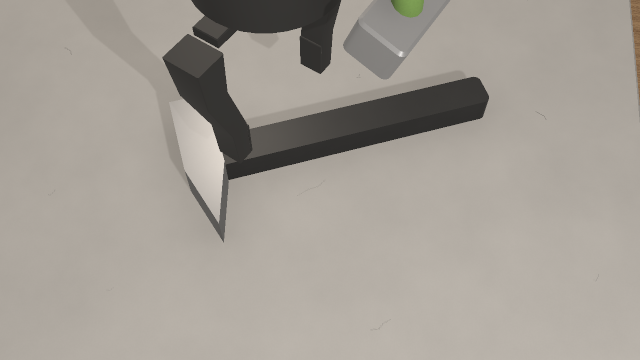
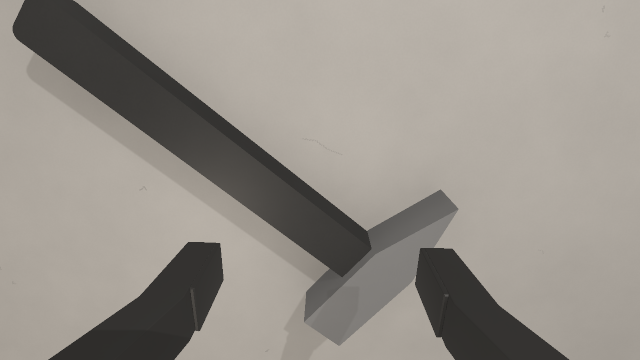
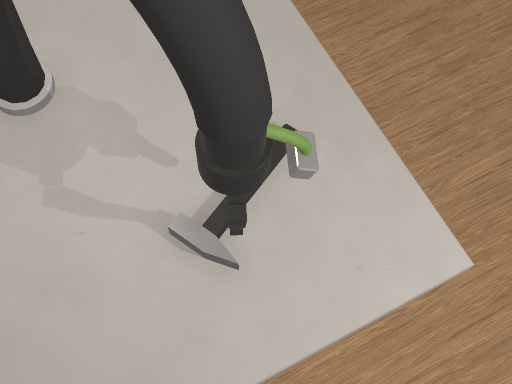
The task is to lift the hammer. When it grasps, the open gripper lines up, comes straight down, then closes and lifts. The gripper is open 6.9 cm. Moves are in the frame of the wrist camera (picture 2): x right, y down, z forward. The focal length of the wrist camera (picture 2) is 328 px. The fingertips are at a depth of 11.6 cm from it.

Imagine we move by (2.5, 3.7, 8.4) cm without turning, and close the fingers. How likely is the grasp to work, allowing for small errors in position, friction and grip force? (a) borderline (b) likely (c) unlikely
a

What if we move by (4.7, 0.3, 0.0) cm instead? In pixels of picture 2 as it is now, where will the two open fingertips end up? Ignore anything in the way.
(354, 269) and (549, 274)

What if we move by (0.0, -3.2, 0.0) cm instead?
(222, 170) and (417, 174)

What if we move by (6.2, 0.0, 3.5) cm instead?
(378, 242) and (527, 246)

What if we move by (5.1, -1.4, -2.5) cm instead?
(377, 232) and (625, 238)

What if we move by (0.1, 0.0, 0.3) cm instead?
(228, 259) and (418, 264)

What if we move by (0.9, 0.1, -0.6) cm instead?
(244, 269) and (450, 274)

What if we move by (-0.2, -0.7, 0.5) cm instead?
(220, 239) and (406, 244)
